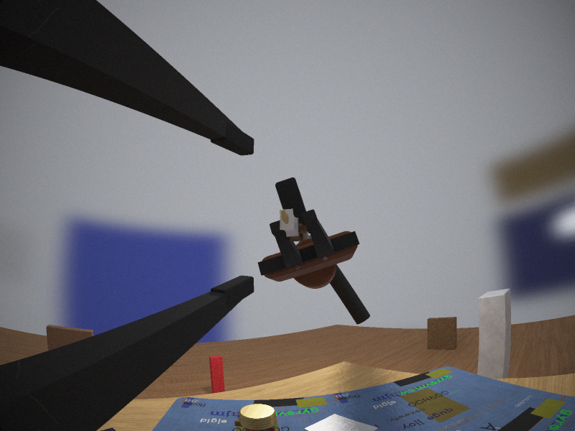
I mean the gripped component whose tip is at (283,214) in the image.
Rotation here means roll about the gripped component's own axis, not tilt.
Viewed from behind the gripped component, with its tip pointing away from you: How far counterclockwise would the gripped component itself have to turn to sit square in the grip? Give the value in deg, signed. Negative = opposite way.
-15

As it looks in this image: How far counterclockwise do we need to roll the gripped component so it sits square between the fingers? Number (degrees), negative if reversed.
+15
